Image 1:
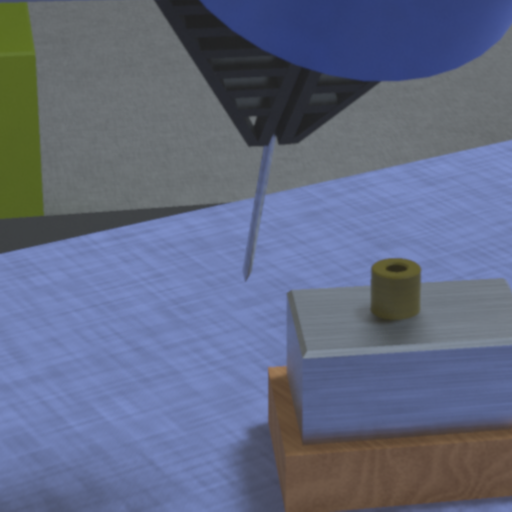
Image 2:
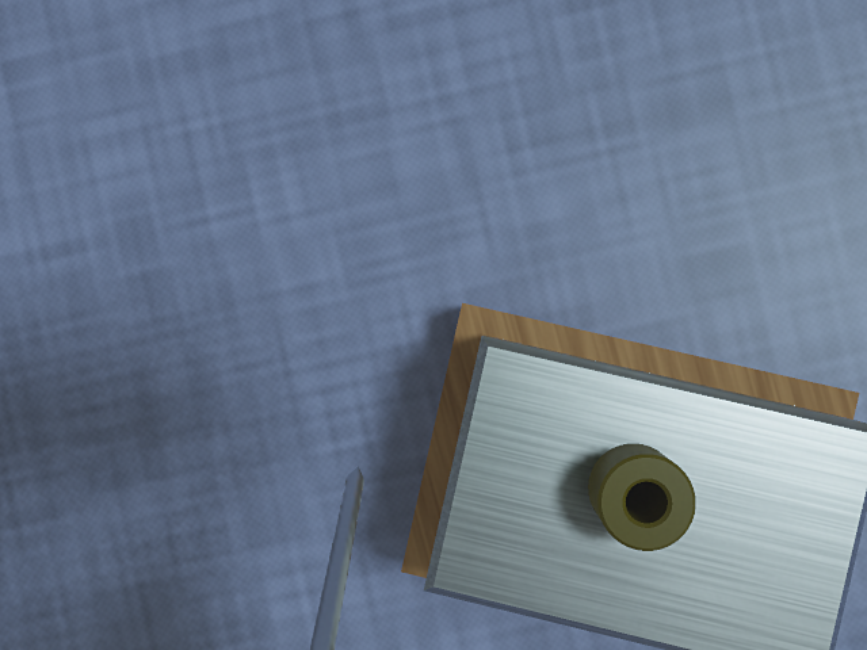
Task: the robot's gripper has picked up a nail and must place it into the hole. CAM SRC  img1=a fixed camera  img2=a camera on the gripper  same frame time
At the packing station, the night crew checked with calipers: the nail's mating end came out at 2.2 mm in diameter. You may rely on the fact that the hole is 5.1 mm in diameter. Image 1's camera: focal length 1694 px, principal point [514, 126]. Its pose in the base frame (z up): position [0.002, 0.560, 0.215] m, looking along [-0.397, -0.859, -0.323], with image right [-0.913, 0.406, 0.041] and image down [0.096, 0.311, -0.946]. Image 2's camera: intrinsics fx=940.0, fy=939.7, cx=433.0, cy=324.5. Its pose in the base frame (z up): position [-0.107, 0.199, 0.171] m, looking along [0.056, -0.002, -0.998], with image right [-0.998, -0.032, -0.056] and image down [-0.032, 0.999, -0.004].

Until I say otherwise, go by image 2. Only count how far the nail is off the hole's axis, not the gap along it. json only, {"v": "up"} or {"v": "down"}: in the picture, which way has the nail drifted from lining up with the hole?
{"v": "up"}

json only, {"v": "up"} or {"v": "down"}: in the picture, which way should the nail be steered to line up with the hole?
{"v": "down"}

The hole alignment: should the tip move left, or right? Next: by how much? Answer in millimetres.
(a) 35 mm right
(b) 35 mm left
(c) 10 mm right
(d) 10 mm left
a

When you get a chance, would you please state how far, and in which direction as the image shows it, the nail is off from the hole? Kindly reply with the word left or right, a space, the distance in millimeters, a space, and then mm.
left 35 mm
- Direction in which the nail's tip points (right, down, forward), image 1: [-0.22, 0.79, 0.57]
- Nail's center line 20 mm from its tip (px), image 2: [339, 560]
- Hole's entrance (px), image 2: [647, 503]
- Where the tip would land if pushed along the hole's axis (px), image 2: [357, 467]
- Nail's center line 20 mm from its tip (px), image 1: [256, 214]
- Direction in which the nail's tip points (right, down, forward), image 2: [0.02, -0.33, 0.94]
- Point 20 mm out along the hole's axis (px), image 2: [681, 540]
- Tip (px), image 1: [245, 281]
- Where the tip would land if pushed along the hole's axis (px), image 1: [245, 282]
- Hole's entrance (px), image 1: [396, 267]
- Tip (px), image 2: [357, 467]

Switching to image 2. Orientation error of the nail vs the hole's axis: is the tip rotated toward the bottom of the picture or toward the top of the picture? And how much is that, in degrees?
19.7° up

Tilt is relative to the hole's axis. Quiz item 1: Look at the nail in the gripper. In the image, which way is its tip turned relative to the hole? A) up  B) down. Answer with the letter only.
A
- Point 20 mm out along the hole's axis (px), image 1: [397, 187]
